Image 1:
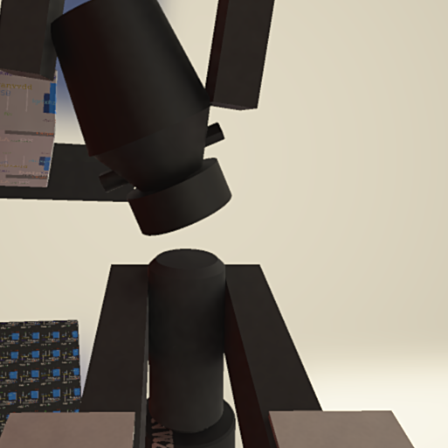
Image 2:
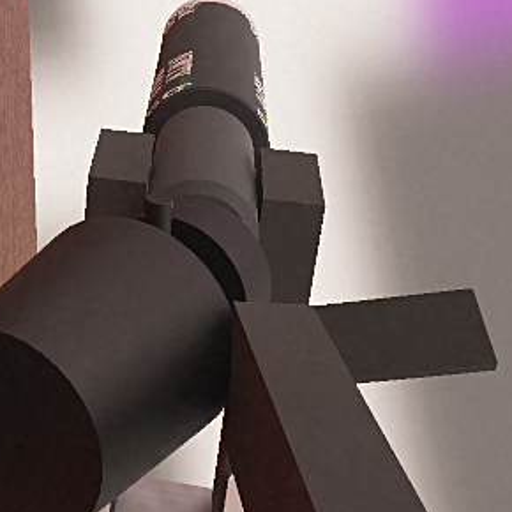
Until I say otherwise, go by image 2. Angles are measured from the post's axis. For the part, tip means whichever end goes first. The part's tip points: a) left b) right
b
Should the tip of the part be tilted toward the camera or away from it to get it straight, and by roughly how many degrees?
Toward the camera, 2.2°
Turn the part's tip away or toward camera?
toward
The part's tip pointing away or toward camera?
away
